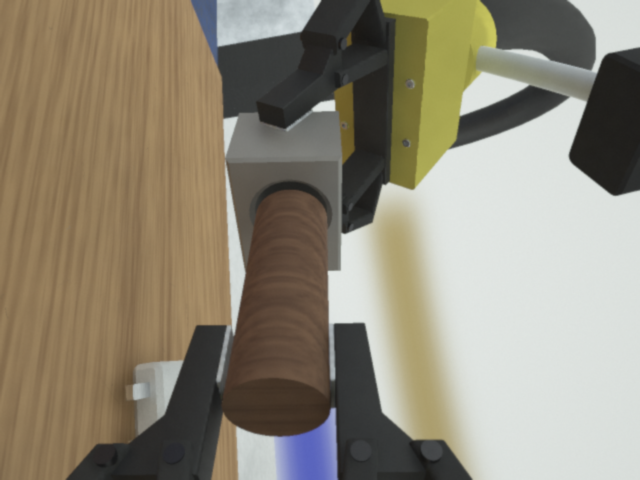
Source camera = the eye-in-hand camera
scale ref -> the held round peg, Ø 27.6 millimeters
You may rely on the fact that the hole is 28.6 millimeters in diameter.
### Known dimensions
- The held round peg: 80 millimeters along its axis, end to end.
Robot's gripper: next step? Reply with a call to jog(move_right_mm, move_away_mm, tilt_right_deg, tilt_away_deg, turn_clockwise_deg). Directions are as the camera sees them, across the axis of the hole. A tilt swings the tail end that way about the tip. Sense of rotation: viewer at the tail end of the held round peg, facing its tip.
jog(-0.4, -0.2, 0, 0, 0)
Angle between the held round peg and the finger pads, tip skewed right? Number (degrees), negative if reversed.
0
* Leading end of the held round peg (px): (291, 219)
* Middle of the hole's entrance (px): (290, 214)
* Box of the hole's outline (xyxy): [254, 184, 326, 242]
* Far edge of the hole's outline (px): (288, 242)
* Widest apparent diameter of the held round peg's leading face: 71 px
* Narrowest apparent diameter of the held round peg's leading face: 57 px
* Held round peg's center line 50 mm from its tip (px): (283, 318)
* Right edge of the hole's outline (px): (326, 217)
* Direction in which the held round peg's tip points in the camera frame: [0.00, -0.64, 0.77]
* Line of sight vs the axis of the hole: 37°
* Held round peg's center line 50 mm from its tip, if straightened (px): (283, 318)
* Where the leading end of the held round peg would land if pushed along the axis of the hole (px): (291, 215)
